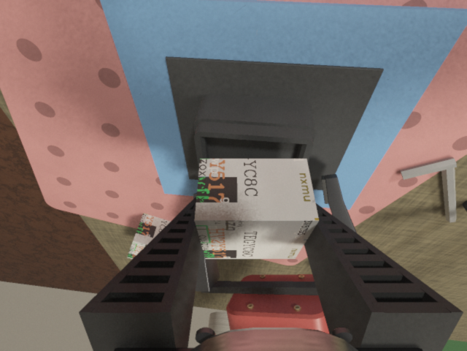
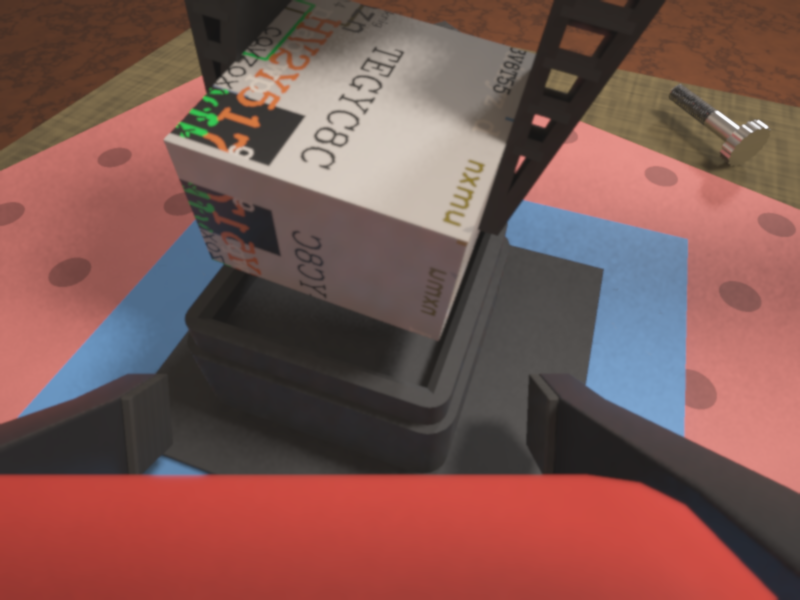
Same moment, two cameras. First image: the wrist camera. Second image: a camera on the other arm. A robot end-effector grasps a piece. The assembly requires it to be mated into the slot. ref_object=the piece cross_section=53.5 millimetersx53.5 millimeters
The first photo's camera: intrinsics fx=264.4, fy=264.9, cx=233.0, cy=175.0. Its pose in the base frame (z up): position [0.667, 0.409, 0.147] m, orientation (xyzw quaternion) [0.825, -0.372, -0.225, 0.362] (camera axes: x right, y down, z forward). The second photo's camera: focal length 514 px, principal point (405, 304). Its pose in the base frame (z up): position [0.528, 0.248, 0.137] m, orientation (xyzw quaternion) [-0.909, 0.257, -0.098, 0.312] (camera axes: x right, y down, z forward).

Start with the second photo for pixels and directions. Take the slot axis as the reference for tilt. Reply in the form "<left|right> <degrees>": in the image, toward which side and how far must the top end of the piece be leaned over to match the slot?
left 3

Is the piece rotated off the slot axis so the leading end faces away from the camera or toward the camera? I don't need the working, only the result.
away

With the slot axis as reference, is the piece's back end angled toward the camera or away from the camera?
toward

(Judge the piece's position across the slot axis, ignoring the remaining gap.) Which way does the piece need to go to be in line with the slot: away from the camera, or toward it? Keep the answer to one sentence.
It needs to go toward the camera.

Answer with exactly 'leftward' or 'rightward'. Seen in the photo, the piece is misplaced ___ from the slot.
rightward

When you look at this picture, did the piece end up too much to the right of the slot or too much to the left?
right

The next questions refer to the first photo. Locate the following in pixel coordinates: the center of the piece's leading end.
(250, 186)

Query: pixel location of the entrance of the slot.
(250, 174)

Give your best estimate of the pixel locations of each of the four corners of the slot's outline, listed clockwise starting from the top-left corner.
(203, 139), (302, 146), (286, 202), (210, 196)

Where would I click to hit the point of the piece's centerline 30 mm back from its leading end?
(252, 235)

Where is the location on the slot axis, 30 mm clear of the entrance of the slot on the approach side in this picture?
(246, 215)

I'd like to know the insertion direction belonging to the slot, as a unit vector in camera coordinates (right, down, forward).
[0.10, -0.76, 0.64]

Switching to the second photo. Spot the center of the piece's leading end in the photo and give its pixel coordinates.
(368, 213)

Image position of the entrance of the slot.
(359, 264)

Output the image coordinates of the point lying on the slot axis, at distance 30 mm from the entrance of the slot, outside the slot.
(352, 168)

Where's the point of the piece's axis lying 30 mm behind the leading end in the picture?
(371, 110)

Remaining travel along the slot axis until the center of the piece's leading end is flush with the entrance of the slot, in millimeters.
13.4 mm

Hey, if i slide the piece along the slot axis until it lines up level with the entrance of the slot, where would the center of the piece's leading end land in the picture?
(370, 251)

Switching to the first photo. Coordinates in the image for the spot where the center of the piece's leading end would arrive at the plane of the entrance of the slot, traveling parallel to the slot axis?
(251, 169)

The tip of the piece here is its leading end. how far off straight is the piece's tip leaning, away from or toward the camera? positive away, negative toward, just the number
-5°

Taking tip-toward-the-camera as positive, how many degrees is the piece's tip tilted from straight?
5 degrees

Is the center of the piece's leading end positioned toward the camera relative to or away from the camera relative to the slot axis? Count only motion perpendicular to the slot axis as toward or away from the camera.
toward

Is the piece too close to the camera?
Yes.

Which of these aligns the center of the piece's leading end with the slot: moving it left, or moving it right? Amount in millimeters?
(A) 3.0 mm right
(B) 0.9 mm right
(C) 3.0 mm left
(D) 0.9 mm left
D
